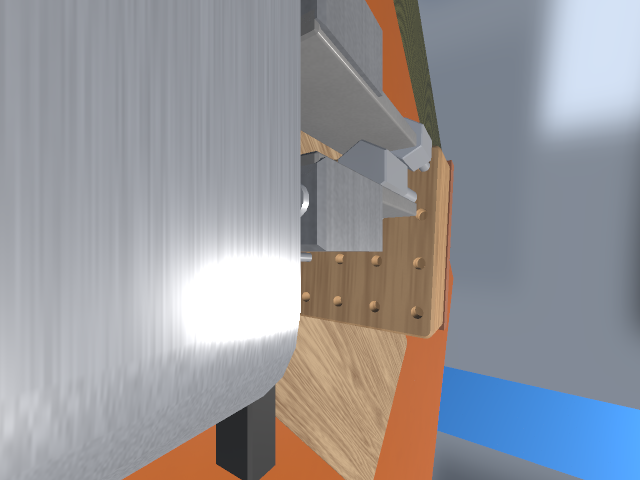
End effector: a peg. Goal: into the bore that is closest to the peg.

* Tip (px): [410, 197]
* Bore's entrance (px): [421, 214]
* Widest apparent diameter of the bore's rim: 13 px
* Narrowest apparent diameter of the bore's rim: 12 px
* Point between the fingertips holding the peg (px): [380, 179]
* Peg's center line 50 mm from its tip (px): [361, 169]
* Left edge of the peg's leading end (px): [403, 198]
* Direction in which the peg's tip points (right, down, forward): [0.54, 0.00, 0.84]
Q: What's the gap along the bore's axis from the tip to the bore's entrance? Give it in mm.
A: Hard to tell when looking along the axis: roughly 26 to 44 mm. A side view would help.
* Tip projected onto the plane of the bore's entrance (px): [426, 209]
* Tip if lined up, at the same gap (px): [404, 203]
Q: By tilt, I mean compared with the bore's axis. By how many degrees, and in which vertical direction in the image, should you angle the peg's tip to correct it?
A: 2° down
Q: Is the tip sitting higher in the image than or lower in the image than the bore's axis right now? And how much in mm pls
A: Higher, 2.5 mm
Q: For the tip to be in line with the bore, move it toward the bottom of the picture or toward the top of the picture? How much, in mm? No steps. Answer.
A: Down, 2.5 mm
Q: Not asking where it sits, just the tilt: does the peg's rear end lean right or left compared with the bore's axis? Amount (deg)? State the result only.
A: Left, 2 deg
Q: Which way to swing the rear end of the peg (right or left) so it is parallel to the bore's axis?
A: Right
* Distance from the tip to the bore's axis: 3.5 mm
